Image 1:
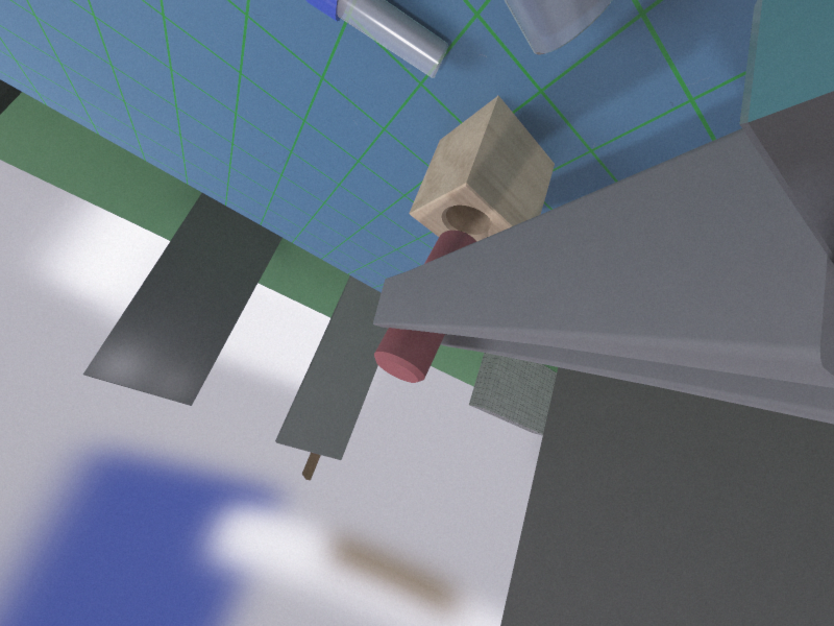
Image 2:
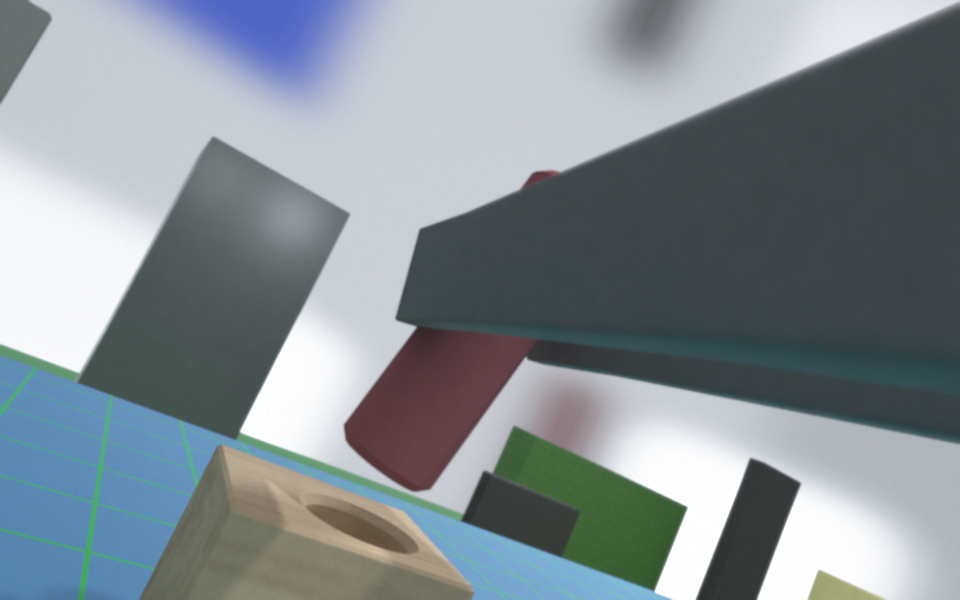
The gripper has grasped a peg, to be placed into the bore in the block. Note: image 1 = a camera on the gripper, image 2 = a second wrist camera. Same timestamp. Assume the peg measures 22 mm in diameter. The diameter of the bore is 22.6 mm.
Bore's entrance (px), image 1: (467, 223)
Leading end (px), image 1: (460, 244)
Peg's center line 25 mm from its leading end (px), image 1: (440, 284)
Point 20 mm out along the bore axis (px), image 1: (454, 258)
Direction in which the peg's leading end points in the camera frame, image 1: [0.42, -0.80, 0.44]
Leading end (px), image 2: (381, 464)
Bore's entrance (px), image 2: (359, 522)
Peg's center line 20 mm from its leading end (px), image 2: (440, 383)
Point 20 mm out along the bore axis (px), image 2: (403, 429)
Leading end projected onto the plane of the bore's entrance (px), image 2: (355, 520)
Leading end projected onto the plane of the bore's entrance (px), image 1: (468, 224)
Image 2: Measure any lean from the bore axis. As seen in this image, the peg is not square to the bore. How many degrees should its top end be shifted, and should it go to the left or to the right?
11 degrees, to the left
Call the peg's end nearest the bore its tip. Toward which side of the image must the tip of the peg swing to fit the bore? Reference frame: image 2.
Right
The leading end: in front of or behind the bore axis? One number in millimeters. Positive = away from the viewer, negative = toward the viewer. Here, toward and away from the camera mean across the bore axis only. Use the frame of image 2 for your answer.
0
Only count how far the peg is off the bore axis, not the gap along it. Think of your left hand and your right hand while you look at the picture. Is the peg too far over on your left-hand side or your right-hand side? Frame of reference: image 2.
It's too far over on the left-hand side.
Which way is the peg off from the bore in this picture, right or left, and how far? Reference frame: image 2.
Left, 1 mm
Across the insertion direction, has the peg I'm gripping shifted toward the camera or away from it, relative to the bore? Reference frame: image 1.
It has shifted away from the camera.
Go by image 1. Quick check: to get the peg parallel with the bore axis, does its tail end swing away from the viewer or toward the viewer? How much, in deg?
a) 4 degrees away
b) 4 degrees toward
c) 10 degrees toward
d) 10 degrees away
d
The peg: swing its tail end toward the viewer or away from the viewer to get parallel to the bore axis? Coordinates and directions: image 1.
Away
